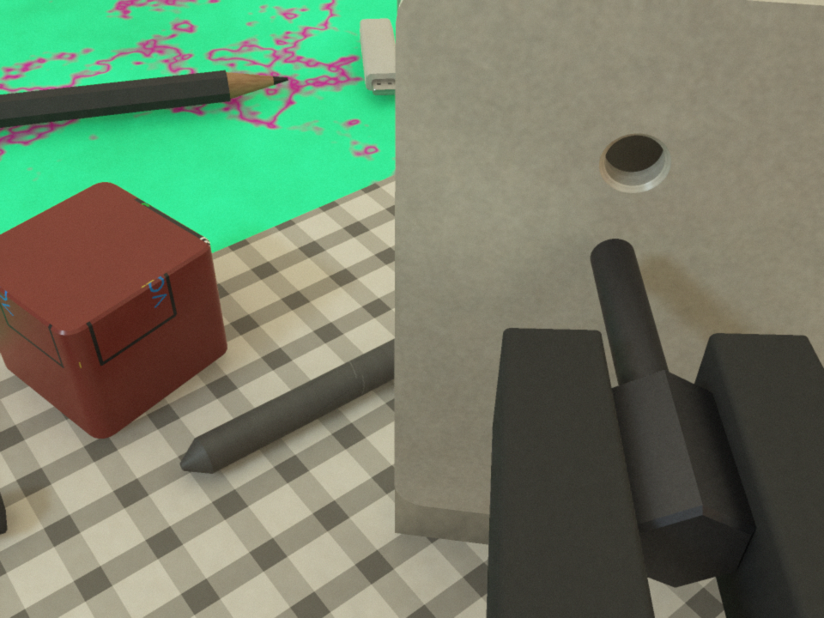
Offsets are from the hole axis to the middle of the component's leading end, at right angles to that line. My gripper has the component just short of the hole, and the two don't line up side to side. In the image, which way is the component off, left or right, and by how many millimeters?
Left, 3 mm

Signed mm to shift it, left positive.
-3 mm

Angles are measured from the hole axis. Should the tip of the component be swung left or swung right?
It should be swung right.

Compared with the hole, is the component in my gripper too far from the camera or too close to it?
It's too far from the camera.
